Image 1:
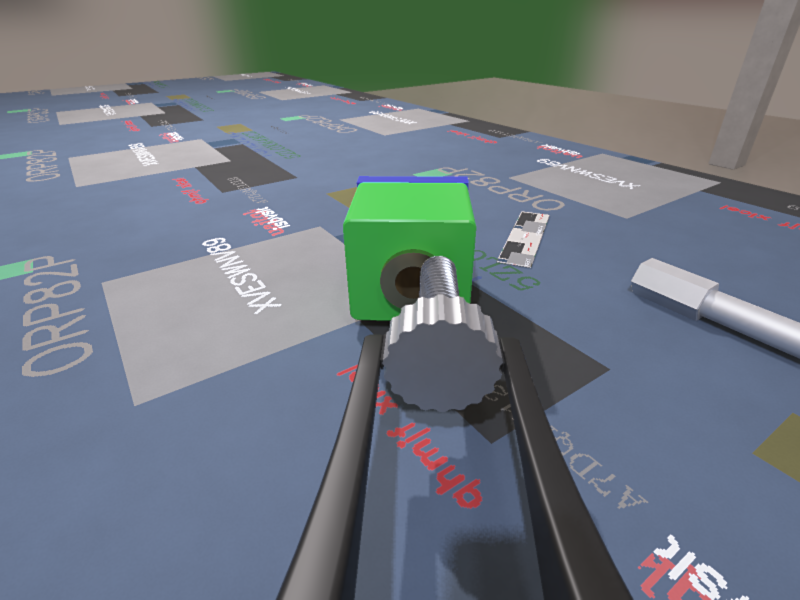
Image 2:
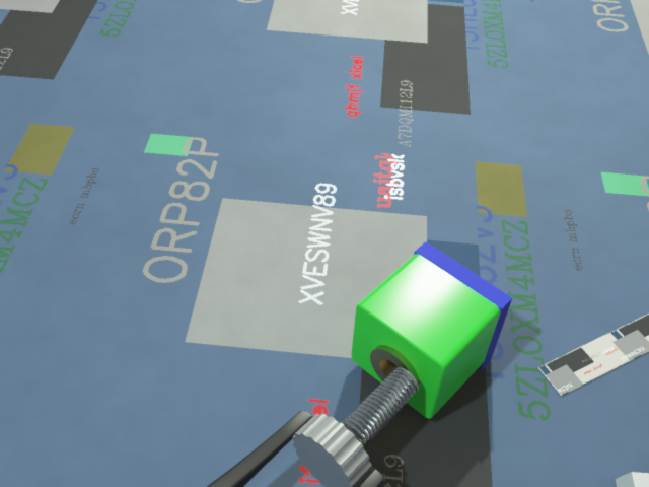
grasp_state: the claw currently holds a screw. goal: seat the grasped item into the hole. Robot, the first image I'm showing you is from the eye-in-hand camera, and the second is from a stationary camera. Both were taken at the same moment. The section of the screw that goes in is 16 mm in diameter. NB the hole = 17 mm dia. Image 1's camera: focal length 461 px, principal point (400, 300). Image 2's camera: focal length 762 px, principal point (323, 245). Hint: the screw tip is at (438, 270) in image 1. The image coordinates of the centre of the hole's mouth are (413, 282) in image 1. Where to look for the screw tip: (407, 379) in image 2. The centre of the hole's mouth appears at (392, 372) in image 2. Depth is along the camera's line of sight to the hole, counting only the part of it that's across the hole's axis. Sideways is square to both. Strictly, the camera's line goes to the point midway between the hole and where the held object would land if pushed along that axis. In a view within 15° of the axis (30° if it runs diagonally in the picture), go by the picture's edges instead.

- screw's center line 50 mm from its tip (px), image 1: (440, 339)
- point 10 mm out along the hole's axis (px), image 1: (412, 294)
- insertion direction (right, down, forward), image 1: [0.05, -0.53, 0.84]
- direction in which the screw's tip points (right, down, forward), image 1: [0.05, -0.53, 0.84]
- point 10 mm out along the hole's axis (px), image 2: (380, 383)
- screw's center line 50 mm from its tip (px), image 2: (343, 443)
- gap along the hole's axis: 2.1 mm
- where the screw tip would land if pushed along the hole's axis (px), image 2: (409, 376)
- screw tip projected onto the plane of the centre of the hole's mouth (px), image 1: (438, 268)
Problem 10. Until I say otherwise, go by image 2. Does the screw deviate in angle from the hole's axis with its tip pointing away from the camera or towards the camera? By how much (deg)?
0°
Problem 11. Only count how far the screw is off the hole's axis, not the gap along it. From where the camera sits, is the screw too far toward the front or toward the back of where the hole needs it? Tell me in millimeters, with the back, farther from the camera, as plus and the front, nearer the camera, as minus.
-10.5 mm
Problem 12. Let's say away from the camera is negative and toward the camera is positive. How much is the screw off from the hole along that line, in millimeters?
+10.5 mm
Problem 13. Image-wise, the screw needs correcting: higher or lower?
Higher
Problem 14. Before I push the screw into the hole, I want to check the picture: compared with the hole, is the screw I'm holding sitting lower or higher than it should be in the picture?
lower
